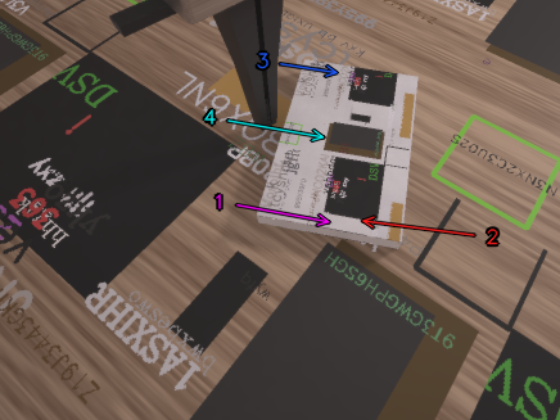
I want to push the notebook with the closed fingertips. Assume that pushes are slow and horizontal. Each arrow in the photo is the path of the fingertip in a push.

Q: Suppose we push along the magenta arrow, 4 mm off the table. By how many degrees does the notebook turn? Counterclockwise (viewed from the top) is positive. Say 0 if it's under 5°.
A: 26
